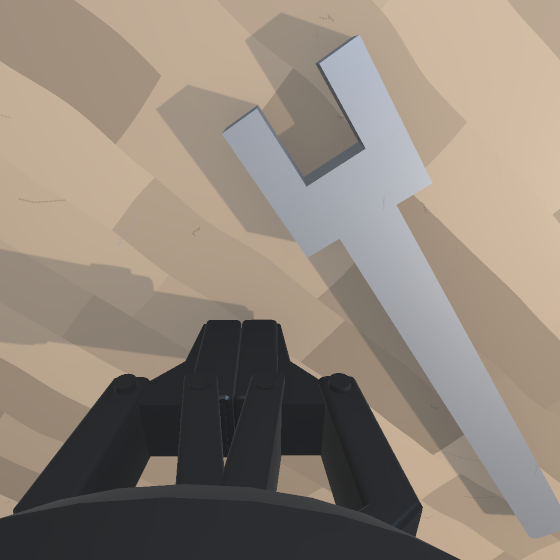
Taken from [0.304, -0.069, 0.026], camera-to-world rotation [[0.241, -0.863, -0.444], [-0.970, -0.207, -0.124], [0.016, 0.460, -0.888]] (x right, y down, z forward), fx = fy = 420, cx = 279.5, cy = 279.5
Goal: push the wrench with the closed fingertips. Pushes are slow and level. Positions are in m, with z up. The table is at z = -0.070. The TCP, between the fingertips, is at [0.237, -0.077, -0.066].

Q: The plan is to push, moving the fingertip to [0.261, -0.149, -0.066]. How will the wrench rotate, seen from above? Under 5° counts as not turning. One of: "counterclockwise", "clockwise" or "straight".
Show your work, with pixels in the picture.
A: The push goes from [242, 346] to [529, 325].
In the picture, it goes mostly right.
The center of mass is at [441, 346].
The push's line passes above the center of mass.
Pushing right, above the center of mass, turns it clockwise.
Answer: clockwise
